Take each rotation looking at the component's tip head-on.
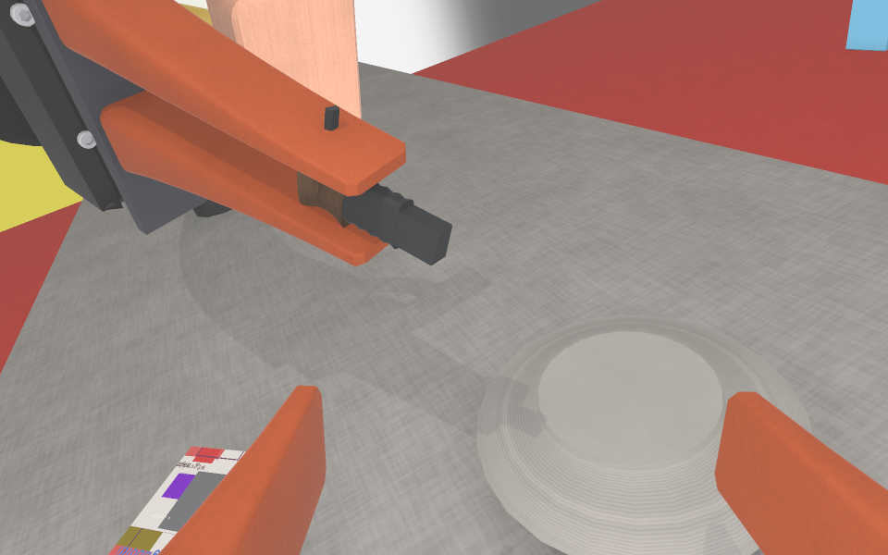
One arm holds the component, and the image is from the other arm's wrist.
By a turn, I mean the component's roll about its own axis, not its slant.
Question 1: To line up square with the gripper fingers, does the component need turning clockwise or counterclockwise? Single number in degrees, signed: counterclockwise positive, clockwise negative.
13

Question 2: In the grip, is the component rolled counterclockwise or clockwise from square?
clockwise
